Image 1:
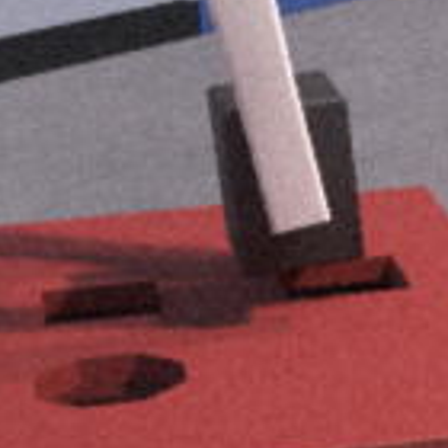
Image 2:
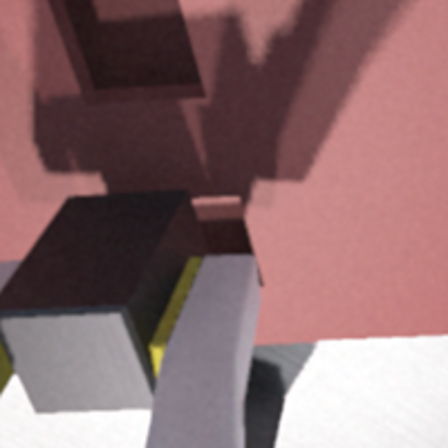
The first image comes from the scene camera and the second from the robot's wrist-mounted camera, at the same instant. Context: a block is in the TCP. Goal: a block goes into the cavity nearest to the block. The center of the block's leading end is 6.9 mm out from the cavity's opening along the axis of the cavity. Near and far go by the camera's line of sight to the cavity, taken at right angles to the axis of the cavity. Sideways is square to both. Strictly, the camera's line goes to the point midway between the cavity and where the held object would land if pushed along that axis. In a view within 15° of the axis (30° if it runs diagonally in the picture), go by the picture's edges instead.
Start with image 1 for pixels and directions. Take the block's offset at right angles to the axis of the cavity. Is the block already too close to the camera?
Yes
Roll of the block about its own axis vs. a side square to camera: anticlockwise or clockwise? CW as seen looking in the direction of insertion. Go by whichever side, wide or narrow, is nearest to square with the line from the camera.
anticlockwise
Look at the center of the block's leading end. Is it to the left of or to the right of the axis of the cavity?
left
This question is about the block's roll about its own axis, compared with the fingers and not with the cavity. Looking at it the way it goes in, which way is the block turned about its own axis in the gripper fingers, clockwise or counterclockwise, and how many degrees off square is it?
6° counterclockwise
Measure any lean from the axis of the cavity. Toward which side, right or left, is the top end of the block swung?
left
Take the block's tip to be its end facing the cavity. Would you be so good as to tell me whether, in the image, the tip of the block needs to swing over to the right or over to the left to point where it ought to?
It needs to swing 3° over to the left.
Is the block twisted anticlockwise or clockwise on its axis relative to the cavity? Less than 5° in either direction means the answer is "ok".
ok
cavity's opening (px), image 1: (341, 277)
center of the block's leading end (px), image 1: (295, 251)
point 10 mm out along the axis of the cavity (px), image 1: (338, 223)
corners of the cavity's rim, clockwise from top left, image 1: (273, 266), (391, 254), (412, 288), (288, 301)
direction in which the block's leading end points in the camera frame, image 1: [0.07, 0.94, 0.34]
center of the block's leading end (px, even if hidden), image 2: (147, 238)
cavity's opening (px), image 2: (192, 246)
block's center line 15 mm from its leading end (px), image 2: (113, 298)
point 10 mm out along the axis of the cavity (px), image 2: (177, 285)
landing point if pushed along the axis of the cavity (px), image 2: (159, 212)
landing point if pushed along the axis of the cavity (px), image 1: (298, 288)
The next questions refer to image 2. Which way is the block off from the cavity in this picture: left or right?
left
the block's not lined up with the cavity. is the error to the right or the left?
to the left
